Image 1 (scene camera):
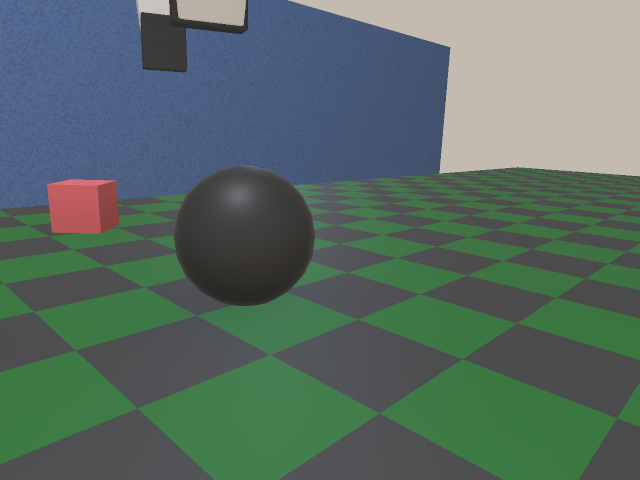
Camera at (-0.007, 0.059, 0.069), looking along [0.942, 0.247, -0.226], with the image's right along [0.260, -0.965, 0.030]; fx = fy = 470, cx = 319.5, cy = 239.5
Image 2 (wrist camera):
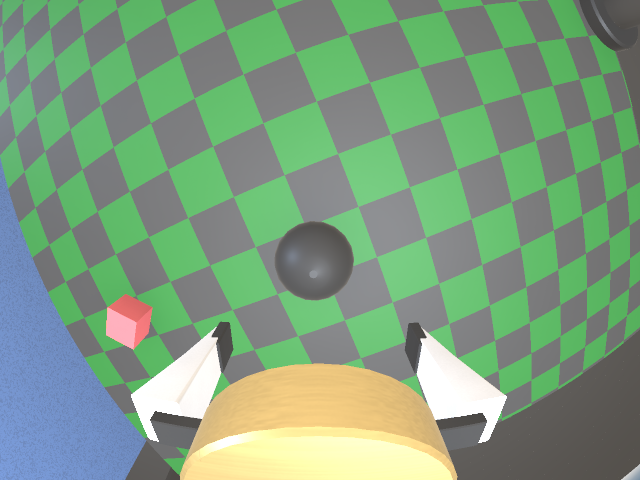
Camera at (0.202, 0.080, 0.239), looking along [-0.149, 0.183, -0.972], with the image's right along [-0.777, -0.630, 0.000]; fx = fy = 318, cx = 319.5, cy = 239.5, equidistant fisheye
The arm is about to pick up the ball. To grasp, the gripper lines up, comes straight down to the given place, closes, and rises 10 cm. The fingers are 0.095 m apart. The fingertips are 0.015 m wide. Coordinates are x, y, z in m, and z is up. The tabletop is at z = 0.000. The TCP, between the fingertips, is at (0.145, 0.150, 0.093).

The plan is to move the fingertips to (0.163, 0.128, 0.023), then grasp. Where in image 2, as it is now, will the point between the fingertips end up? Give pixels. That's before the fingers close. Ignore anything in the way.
(319, 253)

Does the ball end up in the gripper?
Yes.

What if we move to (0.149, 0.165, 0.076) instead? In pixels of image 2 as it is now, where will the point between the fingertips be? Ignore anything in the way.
(298, 337)

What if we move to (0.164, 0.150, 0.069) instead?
(294, 300)

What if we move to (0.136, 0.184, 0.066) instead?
(297, 359)

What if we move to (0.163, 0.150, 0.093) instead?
(293, 321)
